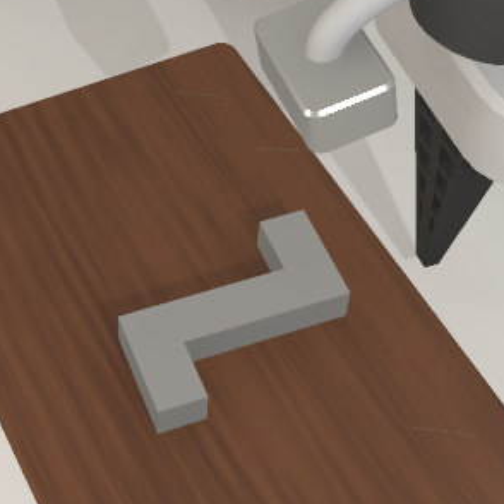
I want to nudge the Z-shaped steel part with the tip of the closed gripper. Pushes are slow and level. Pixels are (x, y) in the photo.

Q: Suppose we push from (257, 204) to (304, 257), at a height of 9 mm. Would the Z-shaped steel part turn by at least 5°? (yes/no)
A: yes
